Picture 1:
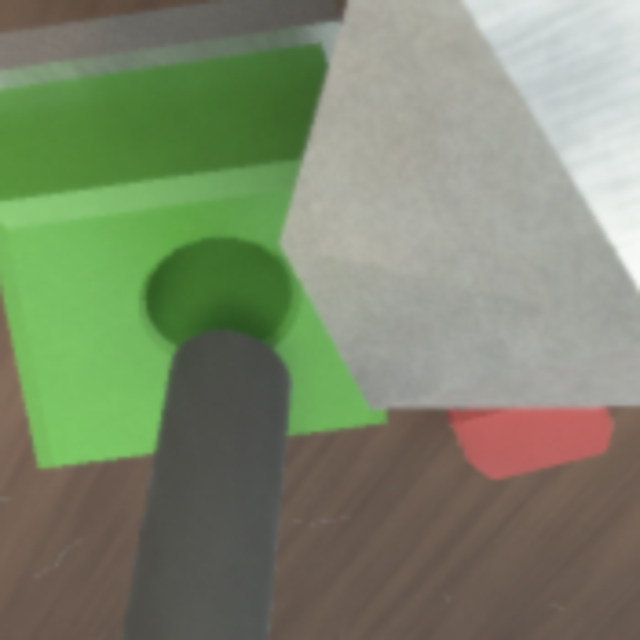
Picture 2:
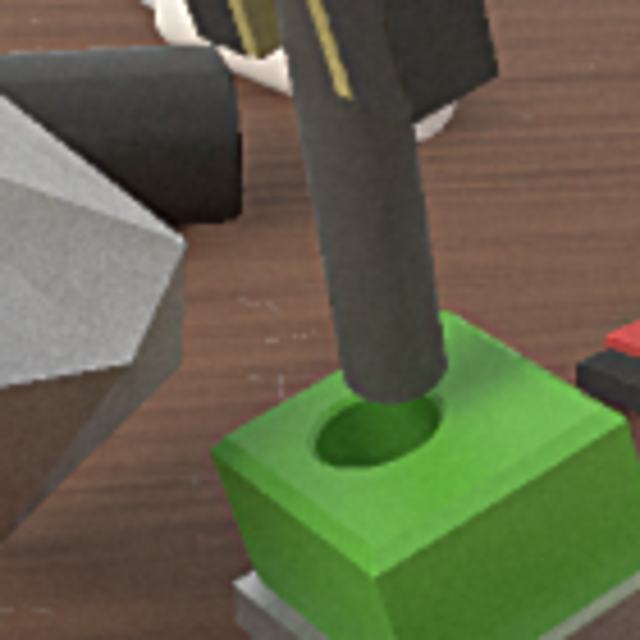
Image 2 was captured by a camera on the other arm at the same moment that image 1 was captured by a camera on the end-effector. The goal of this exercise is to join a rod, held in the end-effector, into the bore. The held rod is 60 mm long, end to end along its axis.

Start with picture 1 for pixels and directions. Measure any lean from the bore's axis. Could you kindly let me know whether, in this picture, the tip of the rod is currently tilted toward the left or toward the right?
The tip is tilted toward the right.
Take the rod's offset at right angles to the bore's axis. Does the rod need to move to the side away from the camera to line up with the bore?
No
